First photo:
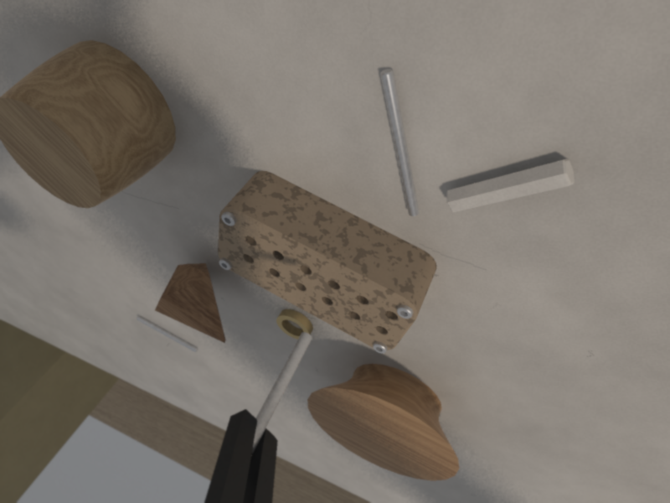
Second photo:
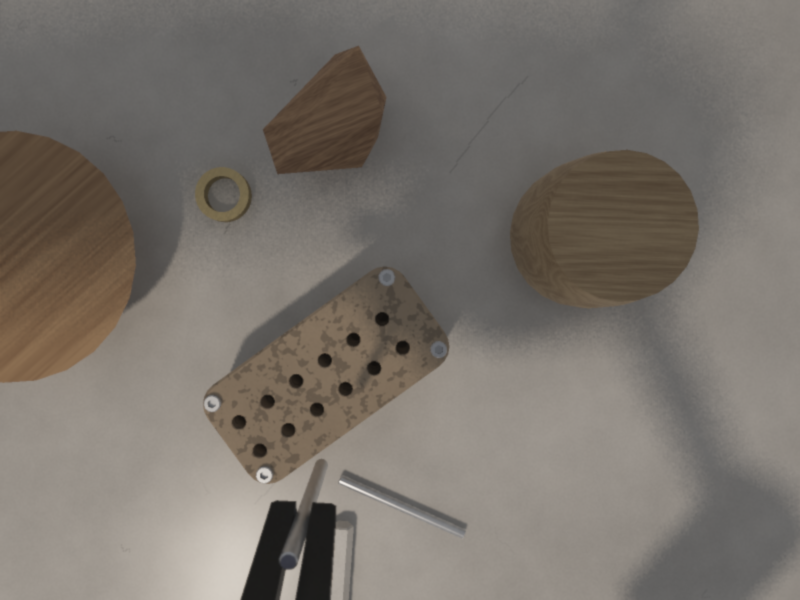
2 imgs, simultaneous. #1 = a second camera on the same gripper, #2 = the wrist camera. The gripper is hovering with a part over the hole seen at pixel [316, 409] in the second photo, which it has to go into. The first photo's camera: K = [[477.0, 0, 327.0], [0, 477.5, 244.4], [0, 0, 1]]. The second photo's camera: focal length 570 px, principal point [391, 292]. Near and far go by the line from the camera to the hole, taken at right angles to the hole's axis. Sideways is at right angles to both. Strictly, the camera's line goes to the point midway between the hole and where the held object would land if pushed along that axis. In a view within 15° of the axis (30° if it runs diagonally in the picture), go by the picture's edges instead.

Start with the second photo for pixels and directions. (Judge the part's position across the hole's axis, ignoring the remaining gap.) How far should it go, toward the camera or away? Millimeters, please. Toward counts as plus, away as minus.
+7 mm

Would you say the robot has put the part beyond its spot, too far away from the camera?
Yes

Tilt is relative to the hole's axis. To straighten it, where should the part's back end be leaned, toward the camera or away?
It should be leaned toward the camera.
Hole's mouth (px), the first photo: [333, 285]
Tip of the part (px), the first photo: [307, 335]
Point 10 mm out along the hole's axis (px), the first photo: [322, 303]
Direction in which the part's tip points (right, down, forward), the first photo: [0.39, -0.66, 0.65]
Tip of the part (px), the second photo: [321, 464]
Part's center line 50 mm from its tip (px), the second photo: [293, 546]
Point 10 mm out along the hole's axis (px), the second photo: [313, 416]
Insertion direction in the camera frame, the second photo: [0.00, -0.02, 1.00]
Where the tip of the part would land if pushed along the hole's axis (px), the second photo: [331, 437]
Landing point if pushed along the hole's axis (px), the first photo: [343, 271]

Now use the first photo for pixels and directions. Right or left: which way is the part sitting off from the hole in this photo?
right

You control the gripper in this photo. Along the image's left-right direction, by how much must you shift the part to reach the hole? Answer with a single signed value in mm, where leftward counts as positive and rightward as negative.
+1 mm

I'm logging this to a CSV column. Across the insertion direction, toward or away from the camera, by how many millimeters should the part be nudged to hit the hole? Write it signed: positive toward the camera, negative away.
-12
